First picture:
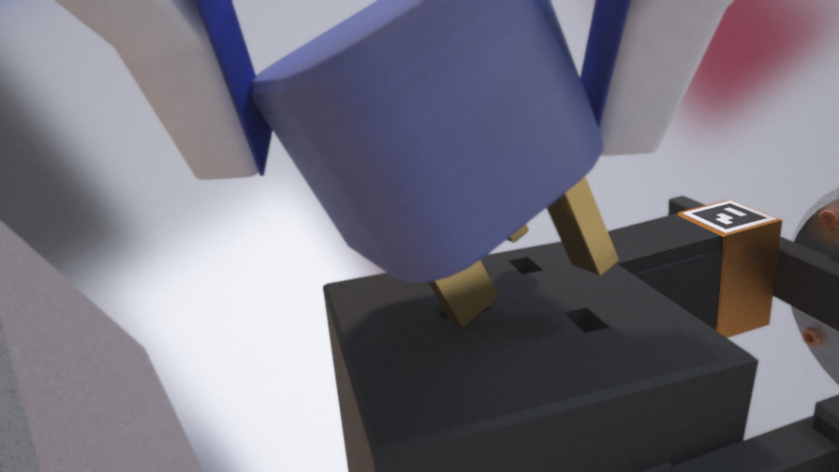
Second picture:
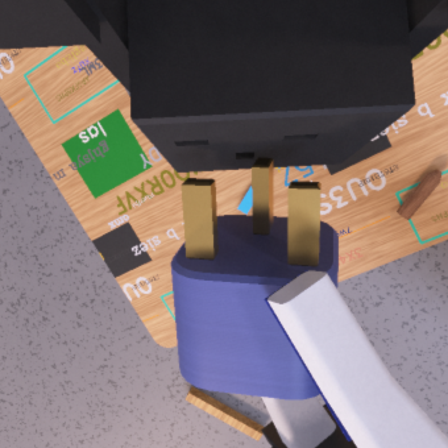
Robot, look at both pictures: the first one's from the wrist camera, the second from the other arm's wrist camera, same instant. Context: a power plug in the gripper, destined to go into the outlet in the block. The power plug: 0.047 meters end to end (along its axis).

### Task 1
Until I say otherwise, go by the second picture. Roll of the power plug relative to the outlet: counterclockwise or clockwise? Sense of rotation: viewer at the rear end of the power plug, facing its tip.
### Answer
counterclockwise

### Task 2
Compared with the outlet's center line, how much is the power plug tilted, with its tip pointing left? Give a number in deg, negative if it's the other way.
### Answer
-2

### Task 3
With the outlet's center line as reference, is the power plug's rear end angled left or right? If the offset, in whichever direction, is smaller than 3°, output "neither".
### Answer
neither

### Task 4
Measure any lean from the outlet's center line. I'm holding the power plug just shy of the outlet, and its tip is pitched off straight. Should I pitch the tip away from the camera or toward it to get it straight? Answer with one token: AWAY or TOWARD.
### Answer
AWAY

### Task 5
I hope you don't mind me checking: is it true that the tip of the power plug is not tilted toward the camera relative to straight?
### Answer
No

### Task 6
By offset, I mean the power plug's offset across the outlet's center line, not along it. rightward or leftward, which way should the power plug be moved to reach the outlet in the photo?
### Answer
leftward

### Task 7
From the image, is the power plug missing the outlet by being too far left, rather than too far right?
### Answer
No
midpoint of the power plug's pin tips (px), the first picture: (509, 281)
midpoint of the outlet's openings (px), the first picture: (503, 299)
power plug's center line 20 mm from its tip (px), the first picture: (458, 183)
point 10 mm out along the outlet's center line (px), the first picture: (502, 247)
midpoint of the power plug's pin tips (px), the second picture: (257, 169)
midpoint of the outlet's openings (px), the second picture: (245, 149)
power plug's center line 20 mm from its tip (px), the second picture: (259, 251)
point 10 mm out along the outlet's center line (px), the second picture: (247, 194)
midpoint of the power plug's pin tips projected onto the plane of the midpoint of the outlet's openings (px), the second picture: (256, 148)
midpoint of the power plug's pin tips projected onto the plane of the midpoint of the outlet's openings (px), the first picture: (509, 306)

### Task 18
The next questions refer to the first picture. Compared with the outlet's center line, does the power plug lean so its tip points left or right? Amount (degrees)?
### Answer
23° right

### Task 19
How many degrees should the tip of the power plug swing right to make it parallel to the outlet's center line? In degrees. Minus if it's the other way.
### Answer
-23
